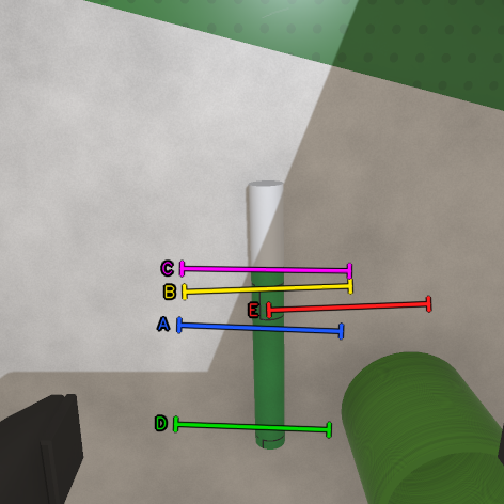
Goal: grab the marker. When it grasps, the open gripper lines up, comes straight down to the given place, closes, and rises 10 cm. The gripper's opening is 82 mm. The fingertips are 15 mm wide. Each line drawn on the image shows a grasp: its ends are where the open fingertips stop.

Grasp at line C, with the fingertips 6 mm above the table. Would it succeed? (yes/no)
yes
